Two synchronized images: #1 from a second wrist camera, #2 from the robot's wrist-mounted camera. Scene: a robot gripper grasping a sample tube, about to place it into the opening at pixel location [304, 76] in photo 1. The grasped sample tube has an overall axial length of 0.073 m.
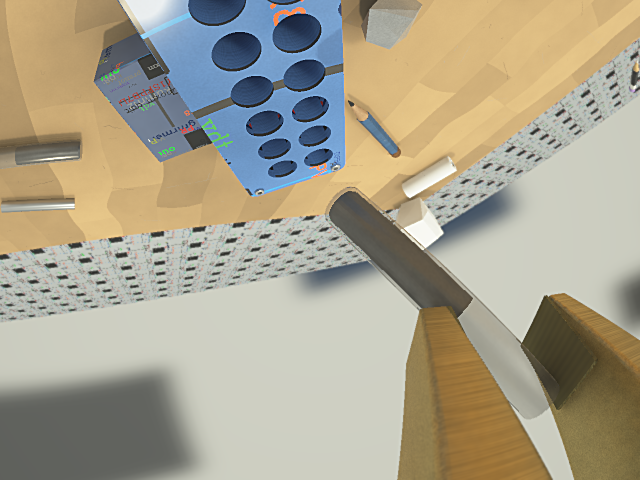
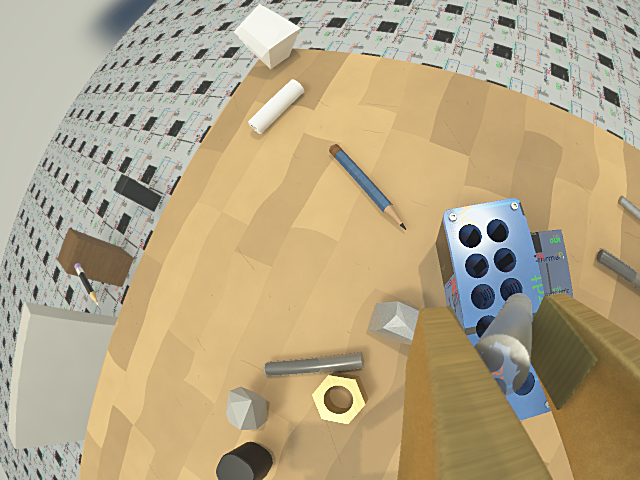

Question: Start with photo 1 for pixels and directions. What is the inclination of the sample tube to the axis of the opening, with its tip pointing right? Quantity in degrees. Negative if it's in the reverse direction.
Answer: -25.7
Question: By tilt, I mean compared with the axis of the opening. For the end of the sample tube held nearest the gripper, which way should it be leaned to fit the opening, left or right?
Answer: left
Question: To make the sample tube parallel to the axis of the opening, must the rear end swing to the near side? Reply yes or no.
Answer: no
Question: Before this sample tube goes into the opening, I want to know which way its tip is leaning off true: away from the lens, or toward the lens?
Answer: Away from the lens
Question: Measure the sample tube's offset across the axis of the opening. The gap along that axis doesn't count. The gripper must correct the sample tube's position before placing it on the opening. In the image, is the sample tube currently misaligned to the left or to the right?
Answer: To the left
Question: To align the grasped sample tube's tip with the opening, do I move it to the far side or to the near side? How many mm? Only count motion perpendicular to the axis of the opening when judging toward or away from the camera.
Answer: near side, 6.6 mm
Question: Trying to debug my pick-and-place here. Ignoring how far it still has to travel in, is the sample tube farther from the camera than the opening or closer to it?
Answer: Farther
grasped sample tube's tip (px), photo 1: (339,203)
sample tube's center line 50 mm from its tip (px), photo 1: (482,339)
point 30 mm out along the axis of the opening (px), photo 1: (336,149)
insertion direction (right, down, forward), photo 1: [-0.30, -0.92, 0.26]
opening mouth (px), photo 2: (488,328)
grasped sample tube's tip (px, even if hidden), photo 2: (518,307)
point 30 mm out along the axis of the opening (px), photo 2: (505,327)
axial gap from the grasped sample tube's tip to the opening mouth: 41.9 mm
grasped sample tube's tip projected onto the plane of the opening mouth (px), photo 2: (491,313)
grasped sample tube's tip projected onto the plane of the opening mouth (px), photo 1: (297,93)
